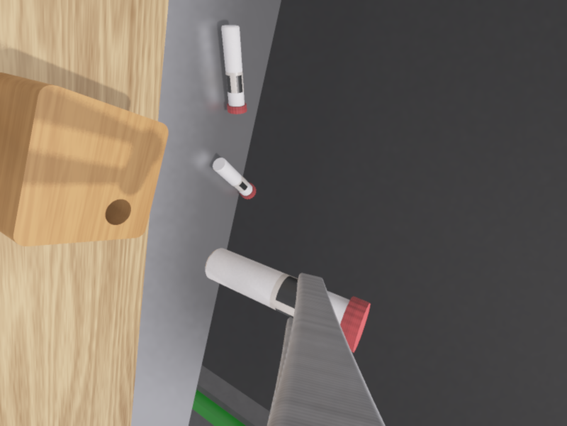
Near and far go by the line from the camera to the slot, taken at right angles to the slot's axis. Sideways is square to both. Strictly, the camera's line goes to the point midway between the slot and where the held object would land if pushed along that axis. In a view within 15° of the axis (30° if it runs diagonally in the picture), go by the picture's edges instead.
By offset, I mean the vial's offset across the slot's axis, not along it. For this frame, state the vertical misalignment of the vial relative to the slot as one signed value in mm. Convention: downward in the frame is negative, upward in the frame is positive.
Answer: -1.6 mm
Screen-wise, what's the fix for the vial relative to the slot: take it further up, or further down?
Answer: Take it further up on the screen.
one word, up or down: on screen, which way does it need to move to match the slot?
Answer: up
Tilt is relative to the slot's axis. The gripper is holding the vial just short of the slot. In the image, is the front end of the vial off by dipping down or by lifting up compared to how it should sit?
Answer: down
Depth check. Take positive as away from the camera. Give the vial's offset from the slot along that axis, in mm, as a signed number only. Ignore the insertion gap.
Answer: -1.5
